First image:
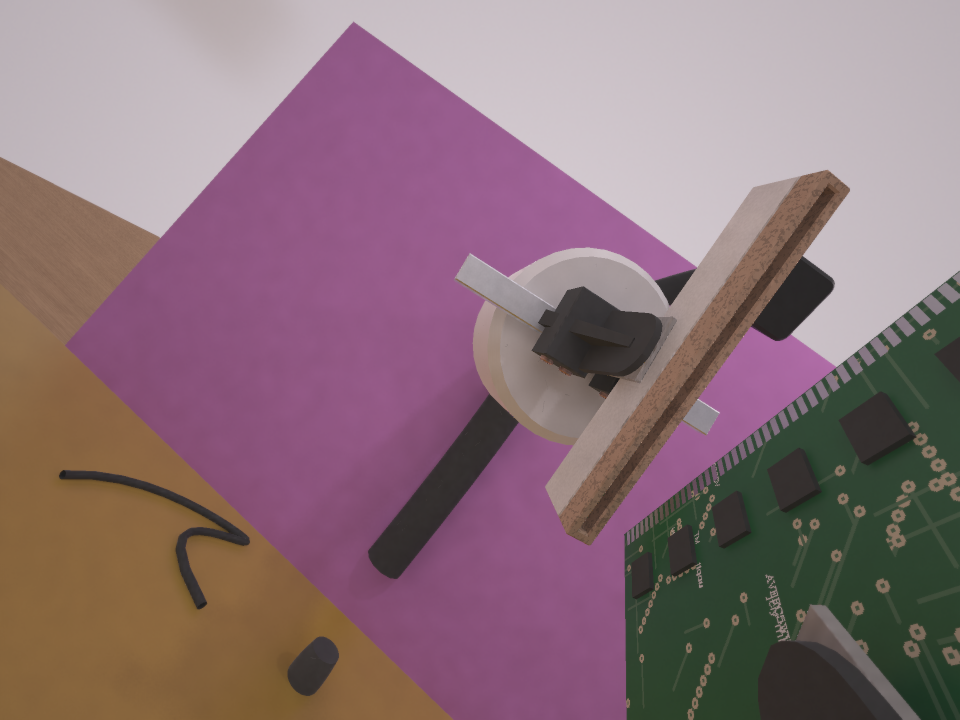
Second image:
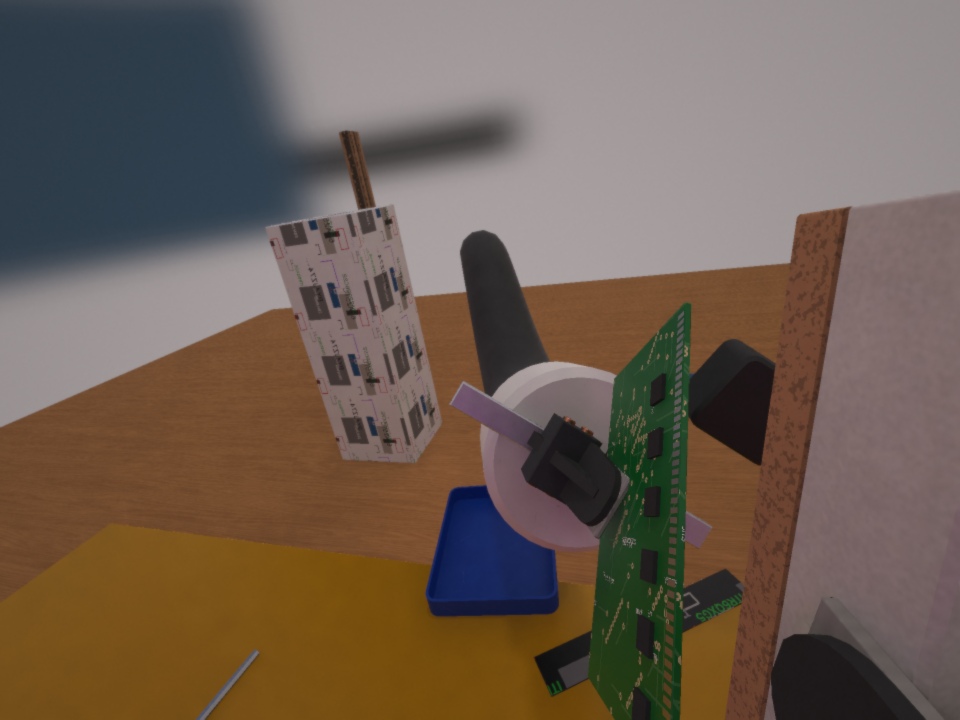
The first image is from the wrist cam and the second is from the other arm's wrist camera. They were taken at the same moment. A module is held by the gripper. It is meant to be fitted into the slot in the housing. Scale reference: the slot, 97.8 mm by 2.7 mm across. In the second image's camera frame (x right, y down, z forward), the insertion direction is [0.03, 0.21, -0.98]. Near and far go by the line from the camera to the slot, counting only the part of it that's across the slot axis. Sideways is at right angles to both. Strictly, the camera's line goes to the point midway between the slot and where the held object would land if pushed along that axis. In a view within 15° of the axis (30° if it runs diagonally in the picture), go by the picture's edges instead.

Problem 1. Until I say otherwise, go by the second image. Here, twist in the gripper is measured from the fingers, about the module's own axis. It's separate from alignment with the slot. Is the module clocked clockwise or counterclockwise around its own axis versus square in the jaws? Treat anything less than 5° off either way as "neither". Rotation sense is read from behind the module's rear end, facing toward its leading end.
clockwise
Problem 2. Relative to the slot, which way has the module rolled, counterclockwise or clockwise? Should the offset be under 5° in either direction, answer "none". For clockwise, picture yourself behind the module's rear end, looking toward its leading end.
counterclockwise
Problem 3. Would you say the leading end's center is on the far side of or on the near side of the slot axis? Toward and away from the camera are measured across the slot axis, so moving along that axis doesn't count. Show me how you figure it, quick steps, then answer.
The second image: leading end at (682, 509), slot at (769, 580)
The first image: leading end at (768, 424), slot at (699, 372)
Let g be the gap along the axis, d the offset away from the second image's camera, and s the offset to the right in the second image
s ≈ -2.7 mm
In the second image it looks 17.5 mm out along the axis: 0.76 g - 0.65 d - 0.01 s = 17.5
In the first image it looks 3.6 mm across the axis (down is positive): 0.62 d - 0.79 s = 3.6
Solving: g = 25.0 mm, d = 2.4 mm
So: far side
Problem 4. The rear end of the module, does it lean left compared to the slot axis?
yes
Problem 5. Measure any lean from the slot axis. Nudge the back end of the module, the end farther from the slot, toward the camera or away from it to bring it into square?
Toward the camera
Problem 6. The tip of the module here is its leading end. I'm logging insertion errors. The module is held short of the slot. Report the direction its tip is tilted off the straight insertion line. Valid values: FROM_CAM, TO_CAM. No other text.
TO_CAM
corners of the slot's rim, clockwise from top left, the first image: (824, 191), (832, 198), (591, 530), (582, 525)
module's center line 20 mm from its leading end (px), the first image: (803, 522)
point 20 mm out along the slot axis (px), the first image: (760, 399)
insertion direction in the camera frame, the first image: [-0.09, -0.22, 0.97]
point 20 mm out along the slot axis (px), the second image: (698, 506)
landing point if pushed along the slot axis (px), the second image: (763, 600)
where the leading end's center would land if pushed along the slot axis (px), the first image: (691, 385)
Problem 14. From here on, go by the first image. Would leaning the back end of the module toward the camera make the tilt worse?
Yes
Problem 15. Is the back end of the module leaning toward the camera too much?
Yes
